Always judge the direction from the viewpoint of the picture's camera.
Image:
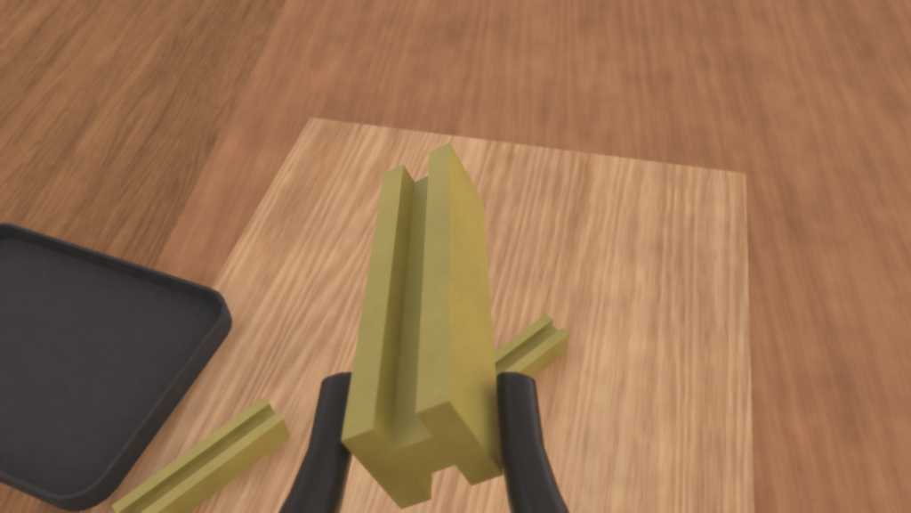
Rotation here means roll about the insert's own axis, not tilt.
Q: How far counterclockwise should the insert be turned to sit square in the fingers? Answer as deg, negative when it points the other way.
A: -27
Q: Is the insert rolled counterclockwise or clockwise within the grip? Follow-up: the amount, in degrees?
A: 27° counterclockwise
